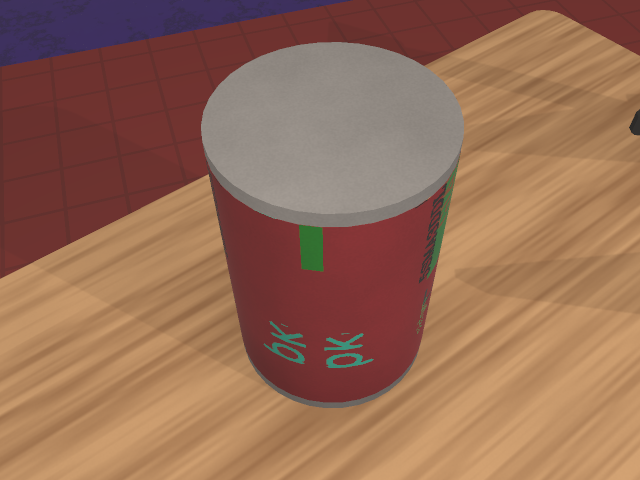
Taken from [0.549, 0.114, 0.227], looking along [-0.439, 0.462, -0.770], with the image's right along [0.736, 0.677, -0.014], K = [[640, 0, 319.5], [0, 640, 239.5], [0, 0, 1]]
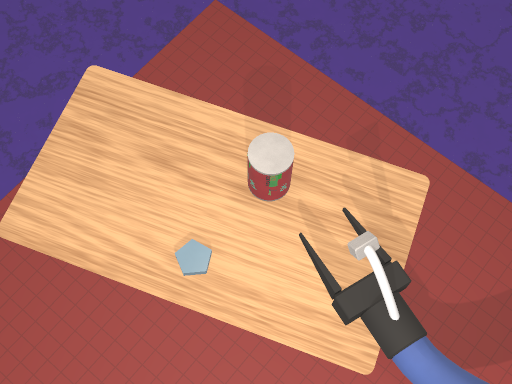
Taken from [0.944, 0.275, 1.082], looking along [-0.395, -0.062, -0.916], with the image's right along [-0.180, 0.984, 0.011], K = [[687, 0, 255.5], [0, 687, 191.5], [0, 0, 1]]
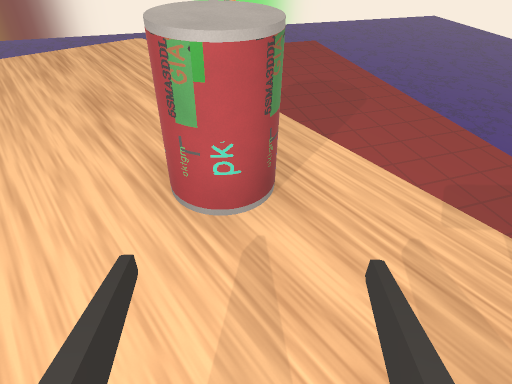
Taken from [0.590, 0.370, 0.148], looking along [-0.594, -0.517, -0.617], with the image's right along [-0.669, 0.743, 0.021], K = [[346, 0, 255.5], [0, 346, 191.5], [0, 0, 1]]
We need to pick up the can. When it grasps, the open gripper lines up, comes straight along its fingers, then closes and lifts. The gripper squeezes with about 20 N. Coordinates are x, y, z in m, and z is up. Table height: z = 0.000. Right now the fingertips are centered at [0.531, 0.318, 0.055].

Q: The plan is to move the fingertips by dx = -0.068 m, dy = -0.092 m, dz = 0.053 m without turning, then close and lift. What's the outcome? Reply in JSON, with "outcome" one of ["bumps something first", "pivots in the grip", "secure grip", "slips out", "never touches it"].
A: {"outcome": "secure grip"}

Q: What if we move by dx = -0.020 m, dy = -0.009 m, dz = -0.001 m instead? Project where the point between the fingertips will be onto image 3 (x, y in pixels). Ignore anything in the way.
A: [270, 226]

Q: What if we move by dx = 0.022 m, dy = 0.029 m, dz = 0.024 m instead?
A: [283, 321]

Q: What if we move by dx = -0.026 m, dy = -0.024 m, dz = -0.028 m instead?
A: [250, 245]

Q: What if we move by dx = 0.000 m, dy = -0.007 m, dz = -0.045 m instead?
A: [238, 323]

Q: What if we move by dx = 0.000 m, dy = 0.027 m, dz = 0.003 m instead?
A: [319, 308]

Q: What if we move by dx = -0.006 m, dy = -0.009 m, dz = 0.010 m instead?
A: [243, 222]
